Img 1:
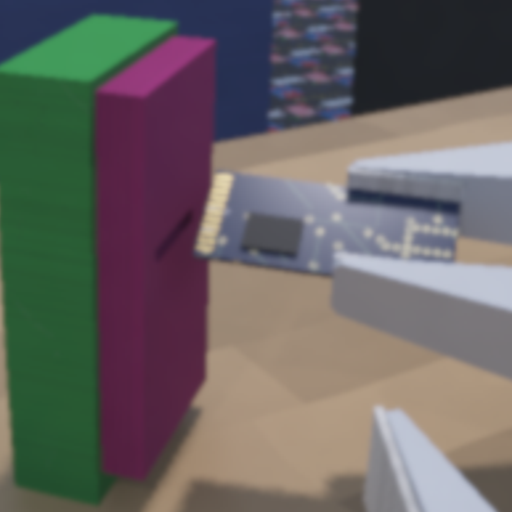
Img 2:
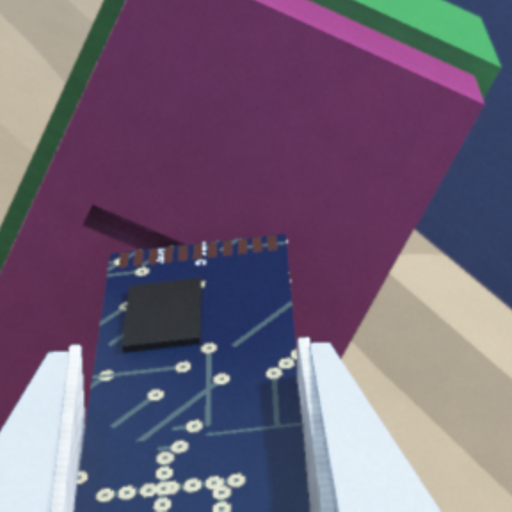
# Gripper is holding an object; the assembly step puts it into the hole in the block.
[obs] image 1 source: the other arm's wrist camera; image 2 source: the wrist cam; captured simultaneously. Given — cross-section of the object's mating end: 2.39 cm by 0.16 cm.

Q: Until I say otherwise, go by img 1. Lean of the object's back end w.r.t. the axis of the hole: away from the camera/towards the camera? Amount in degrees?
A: away, 5 degrees

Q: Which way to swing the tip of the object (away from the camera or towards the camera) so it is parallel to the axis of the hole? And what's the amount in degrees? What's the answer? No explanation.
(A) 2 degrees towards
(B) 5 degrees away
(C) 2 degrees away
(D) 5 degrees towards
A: B

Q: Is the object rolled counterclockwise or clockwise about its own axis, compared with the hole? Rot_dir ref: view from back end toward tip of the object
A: counterclockwise

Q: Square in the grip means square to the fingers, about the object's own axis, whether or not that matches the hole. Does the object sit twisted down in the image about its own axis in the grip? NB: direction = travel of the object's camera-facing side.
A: yes
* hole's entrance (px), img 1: [174, 234]
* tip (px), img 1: [205, 212]
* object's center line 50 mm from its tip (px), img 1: [425, 242]
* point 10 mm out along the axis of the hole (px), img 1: [216, 241]
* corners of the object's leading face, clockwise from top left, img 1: [216, 169], [216, 173], [193, 258], [193, 254]
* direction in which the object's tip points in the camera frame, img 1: [-0.97, -0.12, 0.20]
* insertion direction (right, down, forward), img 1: [-0.95, -0.11, 0.28]
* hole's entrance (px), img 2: [171, 251]
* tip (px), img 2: [198, 247]
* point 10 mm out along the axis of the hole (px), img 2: [165, 287]
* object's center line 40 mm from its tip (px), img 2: [192, 450]
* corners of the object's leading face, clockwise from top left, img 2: [110, 252], [285, 232], [287, 242], [112, 262]
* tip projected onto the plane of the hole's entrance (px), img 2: [202, 224]
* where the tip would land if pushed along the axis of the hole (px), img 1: [177, 208]
